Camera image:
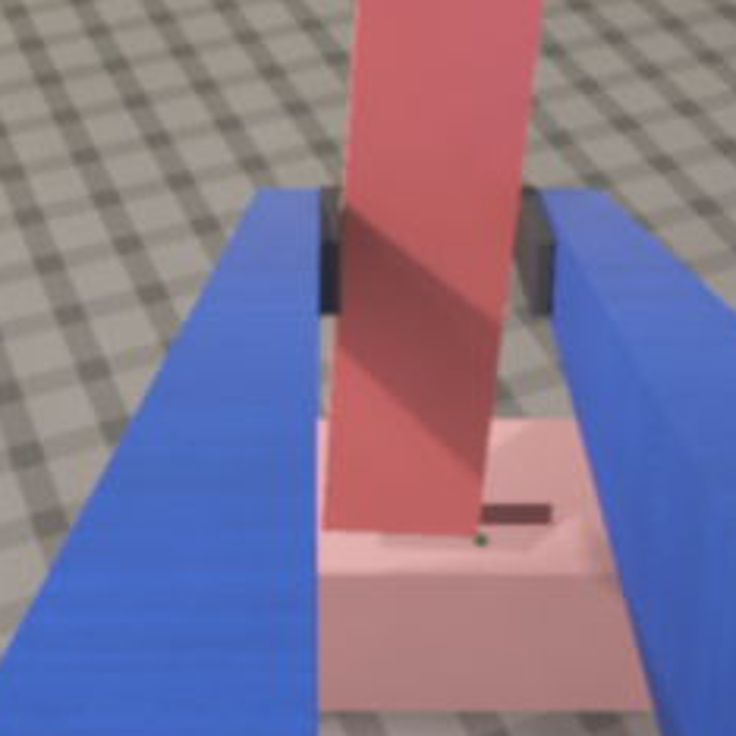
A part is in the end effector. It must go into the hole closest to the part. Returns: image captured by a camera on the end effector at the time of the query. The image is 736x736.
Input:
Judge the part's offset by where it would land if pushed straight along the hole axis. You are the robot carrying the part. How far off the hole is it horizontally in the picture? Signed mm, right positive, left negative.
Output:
-10.4 mm
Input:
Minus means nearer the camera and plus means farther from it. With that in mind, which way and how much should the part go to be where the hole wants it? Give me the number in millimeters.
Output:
+11.8 mm
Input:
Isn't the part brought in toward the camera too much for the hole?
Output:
Yes
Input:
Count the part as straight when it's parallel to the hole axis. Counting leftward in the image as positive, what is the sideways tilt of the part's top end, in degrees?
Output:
-2°
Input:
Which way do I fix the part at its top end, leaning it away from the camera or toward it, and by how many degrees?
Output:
Toward the camera, 11°
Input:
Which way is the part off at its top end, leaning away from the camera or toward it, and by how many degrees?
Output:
Away from the camera, 11°
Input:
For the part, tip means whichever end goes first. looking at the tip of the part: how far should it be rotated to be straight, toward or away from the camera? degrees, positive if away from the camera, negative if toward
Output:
+11°
